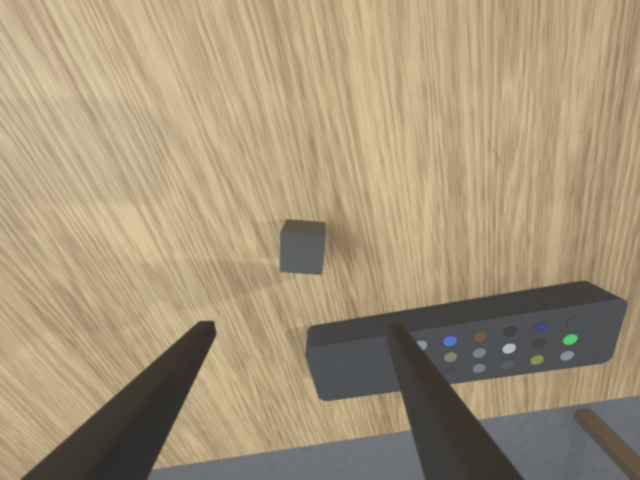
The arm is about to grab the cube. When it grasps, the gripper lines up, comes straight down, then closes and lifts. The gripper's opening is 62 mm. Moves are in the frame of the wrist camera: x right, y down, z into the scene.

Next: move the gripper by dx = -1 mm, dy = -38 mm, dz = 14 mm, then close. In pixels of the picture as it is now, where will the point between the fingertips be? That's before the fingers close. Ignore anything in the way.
(300, 227)

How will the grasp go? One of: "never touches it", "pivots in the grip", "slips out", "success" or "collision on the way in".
never touches it
